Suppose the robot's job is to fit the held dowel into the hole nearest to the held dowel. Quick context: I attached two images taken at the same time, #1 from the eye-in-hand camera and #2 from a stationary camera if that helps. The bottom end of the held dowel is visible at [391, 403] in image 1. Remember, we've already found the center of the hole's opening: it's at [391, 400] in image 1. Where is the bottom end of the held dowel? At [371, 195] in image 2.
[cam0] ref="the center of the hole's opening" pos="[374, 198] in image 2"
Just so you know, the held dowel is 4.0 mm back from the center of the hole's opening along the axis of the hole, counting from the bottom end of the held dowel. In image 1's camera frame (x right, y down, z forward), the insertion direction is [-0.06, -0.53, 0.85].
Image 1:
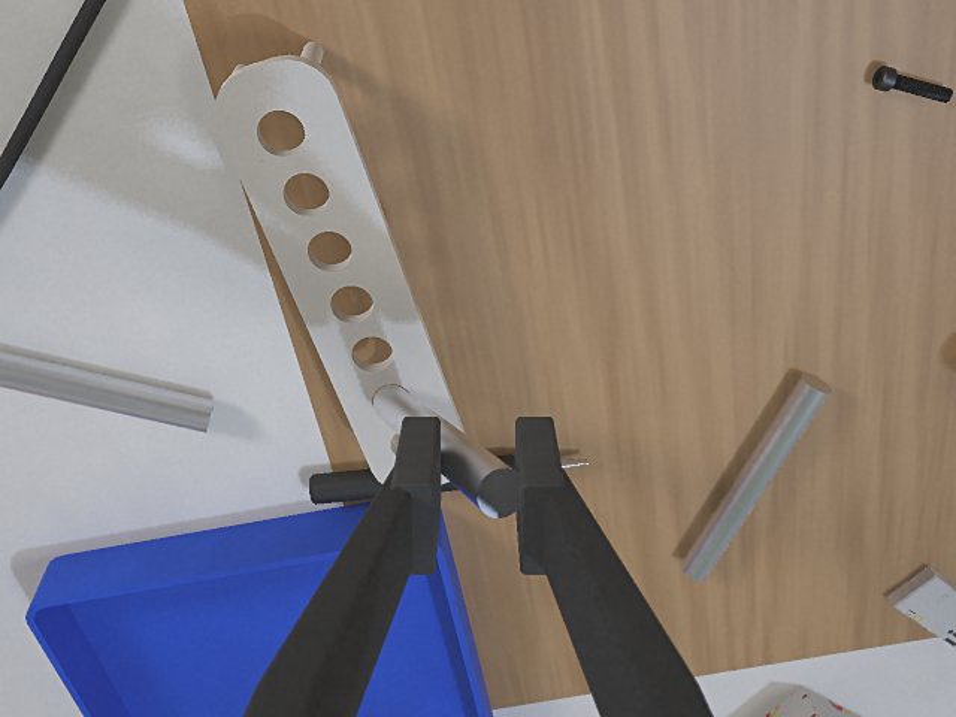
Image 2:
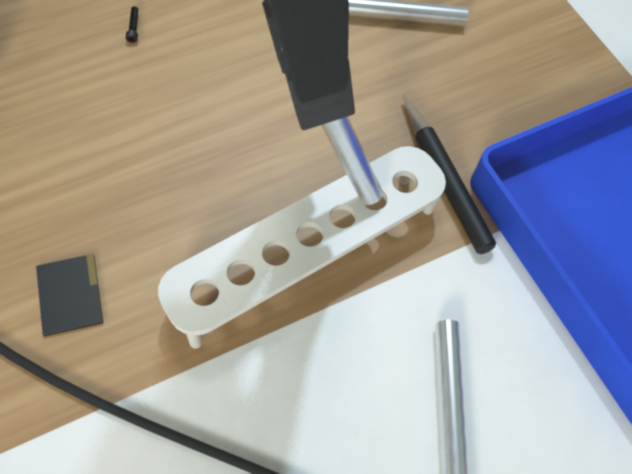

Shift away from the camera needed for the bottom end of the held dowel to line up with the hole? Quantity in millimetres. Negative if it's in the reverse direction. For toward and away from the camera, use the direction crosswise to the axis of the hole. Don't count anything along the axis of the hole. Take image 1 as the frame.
2
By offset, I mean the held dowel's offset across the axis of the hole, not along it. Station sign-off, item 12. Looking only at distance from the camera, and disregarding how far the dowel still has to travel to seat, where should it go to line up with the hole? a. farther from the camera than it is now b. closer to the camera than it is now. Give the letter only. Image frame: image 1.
a
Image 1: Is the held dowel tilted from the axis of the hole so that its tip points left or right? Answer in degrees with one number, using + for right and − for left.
-15
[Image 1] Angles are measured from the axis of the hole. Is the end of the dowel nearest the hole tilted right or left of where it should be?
left
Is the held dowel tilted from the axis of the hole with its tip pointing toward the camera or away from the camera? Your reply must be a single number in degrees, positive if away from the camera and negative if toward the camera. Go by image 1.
22
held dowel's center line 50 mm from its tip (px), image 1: [447, 449]
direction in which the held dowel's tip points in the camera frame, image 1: [-0.35, -0.17, 0.92]
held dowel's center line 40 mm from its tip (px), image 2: [338, 129]
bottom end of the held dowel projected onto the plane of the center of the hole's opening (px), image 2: [369, 199]
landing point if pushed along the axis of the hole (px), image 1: [391, 395]
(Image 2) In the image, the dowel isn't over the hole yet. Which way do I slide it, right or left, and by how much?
Right, 2 mm
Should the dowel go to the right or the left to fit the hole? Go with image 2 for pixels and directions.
It should go to the right.
